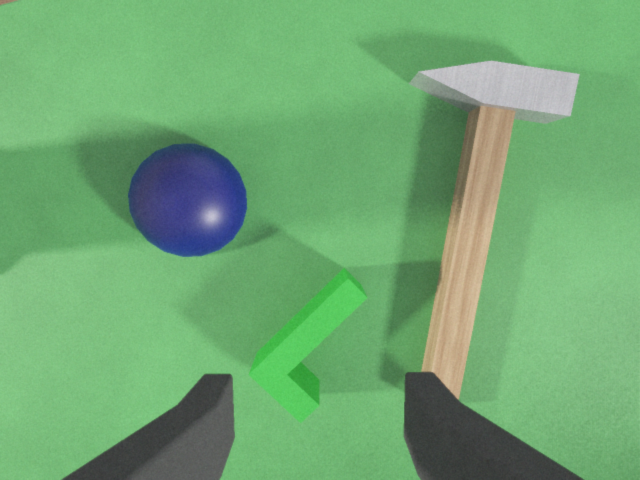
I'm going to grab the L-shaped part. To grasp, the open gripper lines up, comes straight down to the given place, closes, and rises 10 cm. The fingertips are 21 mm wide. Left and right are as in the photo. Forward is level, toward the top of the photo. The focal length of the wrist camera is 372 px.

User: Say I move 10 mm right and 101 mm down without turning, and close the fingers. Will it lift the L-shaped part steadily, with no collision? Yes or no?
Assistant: Yes

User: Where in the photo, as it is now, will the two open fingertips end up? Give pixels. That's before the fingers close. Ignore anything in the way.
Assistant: (292, 304) and (380, 304)

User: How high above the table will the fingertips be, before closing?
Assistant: 23 mm
